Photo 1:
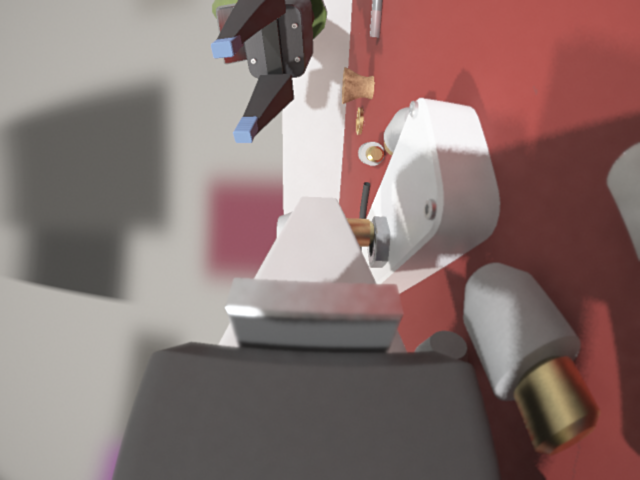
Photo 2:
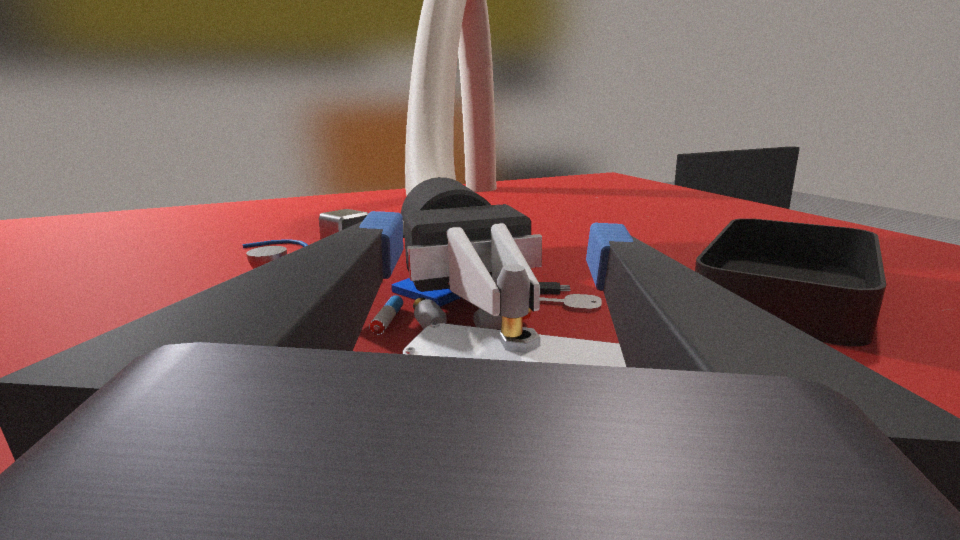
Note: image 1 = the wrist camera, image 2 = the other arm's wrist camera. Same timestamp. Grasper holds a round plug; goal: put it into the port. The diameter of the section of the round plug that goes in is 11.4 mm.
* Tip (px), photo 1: x=372, y=233
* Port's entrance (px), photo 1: x=371, y=242
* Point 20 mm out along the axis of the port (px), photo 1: x=323, y=240
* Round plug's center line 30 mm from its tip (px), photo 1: x=299, y=230
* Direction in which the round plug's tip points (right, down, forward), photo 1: [1.00, 0.03, -0.03]
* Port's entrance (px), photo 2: x=520, y=334
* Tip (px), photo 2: x=511, y=334
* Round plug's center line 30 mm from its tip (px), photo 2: x=513, y=282
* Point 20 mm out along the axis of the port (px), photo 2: x=520, y=299
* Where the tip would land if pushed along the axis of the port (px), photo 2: x=511, y=335
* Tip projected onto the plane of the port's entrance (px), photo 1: x=373, y=233

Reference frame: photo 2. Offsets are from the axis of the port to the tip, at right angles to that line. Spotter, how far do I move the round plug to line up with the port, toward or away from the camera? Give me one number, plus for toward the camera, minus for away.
-1.4 mm

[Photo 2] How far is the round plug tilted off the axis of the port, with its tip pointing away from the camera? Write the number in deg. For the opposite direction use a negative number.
0.9

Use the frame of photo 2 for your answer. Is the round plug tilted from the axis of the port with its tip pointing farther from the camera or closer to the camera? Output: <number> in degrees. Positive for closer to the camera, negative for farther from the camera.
-0.9

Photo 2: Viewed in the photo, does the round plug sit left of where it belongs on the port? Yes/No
Yes

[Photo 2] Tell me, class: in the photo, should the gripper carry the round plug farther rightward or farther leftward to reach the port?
It should carry it farther rightward.

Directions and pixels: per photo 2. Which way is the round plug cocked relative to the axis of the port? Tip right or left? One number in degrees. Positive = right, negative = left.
-2.0

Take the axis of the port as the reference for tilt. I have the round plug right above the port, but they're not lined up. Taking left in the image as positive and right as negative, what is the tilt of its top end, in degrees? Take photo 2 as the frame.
-2.0°

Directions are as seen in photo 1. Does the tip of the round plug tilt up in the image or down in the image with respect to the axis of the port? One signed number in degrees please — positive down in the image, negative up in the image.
-0.4

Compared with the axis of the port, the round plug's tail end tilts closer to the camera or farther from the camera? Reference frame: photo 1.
Farther

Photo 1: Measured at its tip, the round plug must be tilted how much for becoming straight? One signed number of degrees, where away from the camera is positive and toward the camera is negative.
+2.2°
